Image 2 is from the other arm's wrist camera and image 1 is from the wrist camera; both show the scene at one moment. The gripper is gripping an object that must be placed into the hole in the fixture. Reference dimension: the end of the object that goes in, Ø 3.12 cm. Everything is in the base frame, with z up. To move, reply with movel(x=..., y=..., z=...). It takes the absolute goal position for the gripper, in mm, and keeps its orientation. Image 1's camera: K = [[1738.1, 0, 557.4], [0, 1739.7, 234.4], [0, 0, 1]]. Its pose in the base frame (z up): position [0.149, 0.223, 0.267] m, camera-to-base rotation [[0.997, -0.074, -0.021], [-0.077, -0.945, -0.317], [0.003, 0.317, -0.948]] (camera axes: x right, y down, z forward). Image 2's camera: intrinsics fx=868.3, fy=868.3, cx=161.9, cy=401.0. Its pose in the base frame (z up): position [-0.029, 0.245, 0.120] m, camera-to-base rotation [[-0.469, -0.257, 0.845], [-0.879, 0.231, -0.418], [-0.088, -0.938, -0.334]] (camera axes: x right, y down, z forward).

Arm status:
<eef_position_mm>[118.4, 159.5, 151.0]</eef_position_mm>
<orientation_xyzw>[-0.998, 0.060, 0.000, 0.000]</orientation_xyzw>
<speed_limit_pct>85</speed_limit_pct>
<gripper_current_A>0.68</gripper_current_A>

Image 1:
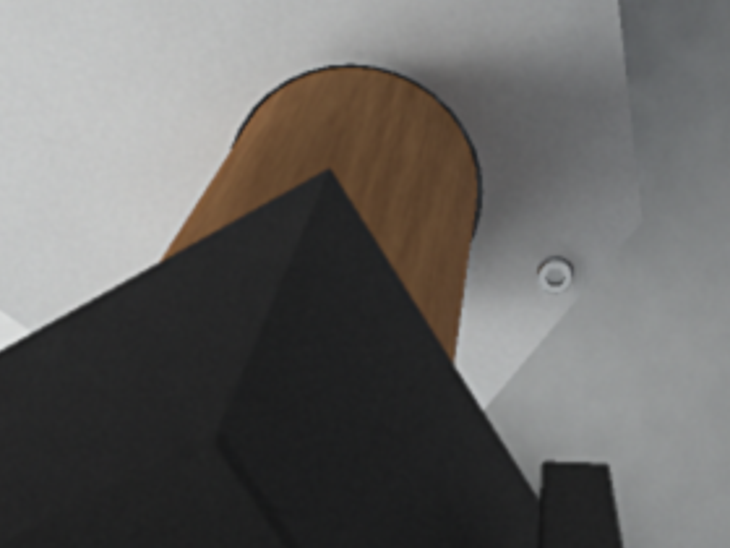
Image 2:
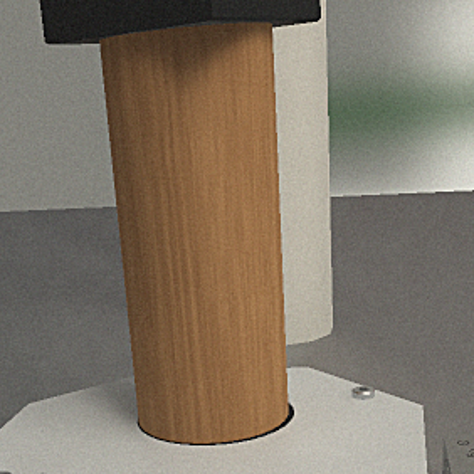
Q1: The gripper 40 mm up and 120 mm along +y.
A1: movel(x=118.4, y=279.5, z=191.0)
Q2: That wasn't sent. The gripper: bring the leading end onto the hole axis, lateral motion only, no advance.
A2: movel(x=118.3, y=159.1, z=151.0)
